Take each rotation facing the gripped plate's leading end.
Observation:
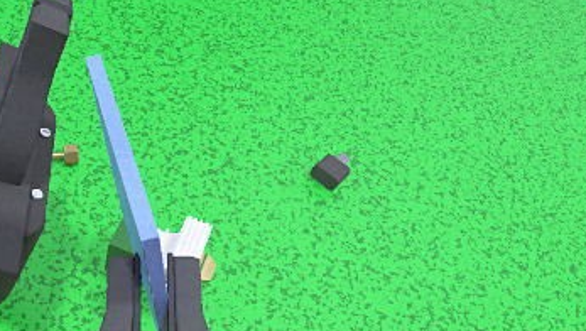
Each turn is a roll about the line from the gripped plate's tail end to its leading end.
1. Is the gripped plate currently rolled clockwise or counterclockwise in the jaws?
Clockwise
